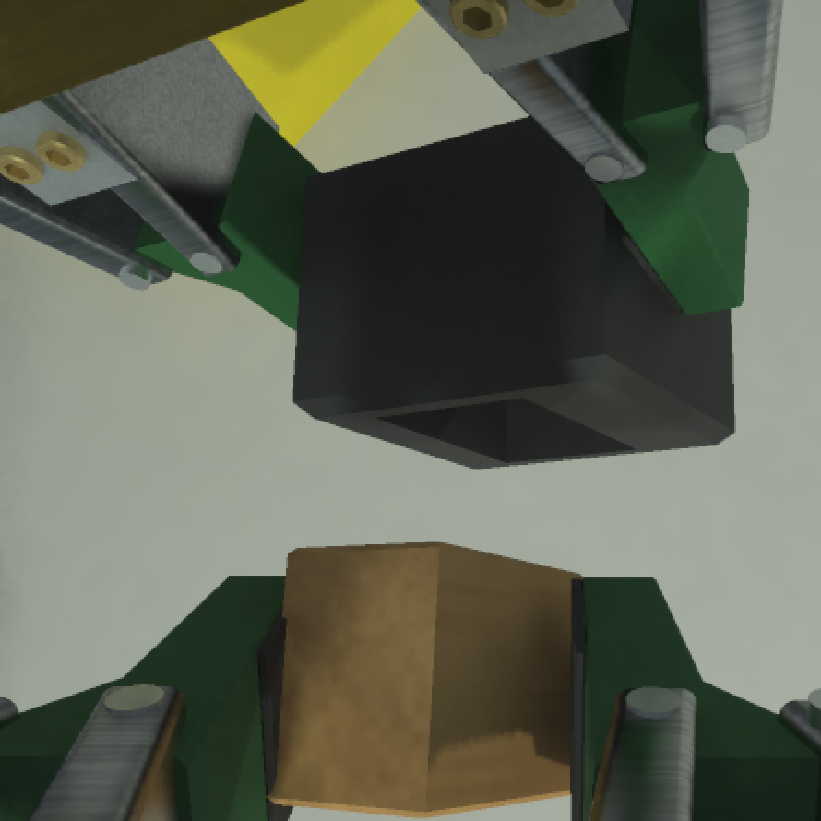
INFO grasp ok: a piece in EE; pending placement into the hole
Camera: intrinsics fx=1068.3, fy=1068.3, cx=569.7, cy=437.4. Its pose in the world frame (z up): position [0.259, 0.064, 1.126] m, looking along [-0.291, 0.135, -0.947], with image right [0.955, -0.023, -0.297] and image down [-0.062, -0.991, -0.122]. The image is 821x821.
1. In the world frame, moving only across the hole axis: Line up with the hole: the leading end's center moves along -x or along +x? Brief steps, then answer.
Move right ≈ 8.3 mm, along [0.93, -0.03, -0.37]
Move farther from the camera ≈ 40.4 mm, along [-0.37, -0.09, -0.92]
x: 8.3 × 0.93 + 40.4 × -0.37 = -7.2 mm
Answer: -x
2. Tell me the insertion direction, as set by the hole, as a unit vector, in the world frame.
[0.00, 1.00, -0.09]
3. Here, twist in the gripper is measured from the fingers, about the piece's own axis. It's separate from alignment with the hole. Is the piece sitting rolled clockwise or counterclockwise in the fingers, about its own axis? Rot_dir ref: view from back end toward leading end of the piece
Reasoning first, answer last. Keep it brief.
Across its leading end, its midline runs from (384, 563) to (516, 559)
Square in the fingers, that would run from (369, 559) to (527, 563)
So it's rolled about 29° counterclockwise
Answer: counterclockwise
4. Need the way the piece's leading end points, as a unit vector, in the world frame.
[0.02, 0.99, -0.10]
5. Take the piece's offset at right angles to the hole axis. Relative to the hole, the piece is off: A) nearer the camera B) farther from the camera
A
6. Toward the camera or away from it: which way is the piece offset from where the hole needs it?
Toward
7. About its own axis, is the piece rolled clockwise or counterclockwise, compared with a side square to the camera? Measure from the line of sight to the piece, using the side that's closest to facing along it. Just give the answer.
counterclockwise
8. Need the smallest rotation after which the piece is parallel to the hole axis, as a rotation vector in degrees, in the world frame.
[1, 0, 1]
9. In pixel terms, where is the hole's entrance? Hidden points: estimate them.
(513, 434)
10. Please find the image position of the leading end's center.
(448, 561)
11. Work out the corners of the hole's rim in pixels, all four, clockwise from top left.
(374, 417), (522, 397), (637, 449), (506, 462)
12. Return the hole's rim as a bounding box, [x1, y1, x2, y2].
[374, 397, 637, 462]
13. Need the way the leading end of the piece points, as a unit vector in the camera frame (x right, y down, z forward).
[0.03, -0.97, 0.23]
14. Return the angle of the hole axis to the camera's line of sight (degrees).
77°
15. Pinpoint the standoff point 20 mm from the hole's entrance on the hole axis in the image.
(511, 561)
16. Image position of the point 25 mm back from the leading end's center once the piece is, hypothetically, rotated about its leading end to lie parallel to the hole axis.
(441, 789)
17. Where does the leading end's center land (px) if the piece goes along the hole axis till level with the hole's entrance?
(454, 358)
